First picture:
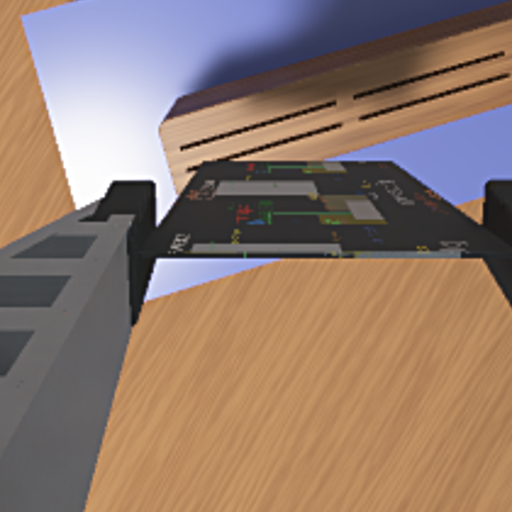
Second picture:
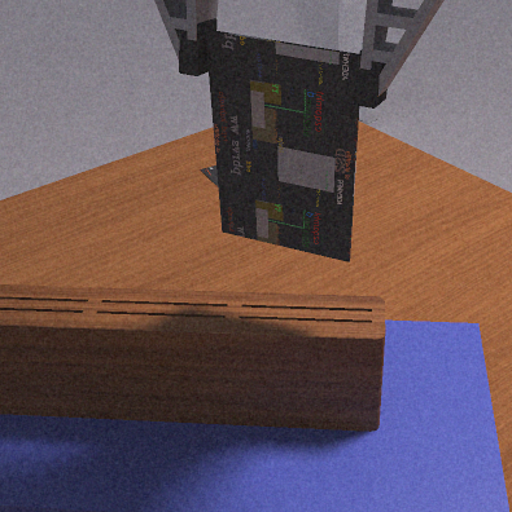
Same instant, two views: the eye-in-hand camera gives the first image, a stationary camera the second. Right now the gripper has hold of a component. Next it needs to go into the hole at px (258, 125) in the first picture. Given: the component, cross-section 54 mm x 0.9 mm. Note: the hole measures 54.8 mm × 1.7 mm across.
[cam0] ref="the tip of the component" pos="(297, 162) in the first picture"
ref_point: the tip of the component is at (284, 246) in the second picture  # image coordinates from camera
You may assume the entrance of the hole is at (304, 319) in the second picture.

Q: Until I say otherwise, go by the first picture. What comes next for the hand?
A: Swing the component's tail end 3° right and 6° down in the image, pivoting on its tip. Twist it 16° counterclockwise, as seen from its tail end. Shift the component 9.8 mm left and 4.6 mm up in the image. Then push it straight in.
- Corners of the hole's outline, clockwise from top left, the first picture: (181, 145), (333, 100), (335, 105), (182, 150)
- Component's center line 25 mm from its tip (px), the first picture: (303, 178)
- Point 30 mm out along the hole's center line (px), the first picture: (263, 146)
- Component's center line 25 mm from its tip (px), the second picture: (283, 195)
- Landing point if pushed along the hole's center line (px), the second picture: (286, 308)
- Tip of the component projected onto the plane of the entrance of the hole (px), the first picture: (287, 138)
